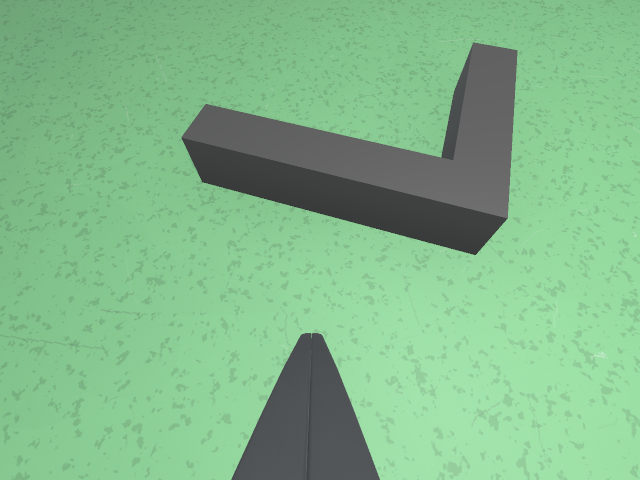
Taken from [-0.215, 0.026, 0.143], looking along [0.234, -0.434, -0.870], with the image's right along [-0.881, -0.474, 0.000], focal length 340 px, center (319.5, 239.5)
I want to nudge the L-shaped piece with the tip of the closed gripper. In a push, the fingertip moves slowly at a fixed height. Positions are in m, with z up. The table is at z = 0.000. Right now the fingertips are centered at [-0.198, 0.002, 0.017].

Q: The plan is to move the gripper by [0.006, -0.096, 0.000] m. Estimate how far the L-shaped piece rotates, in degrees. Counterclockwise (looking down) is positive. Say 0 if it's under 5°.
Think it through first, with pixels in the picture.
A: The push goes from [311, 339] to [394, 159].
In the picture, it goes mostly up.
The center of mass is at [395, 155].
The push's line passes through the center of mass.
Pushing up, through the center of mass, slides it with almost no turn.
Answer: 0
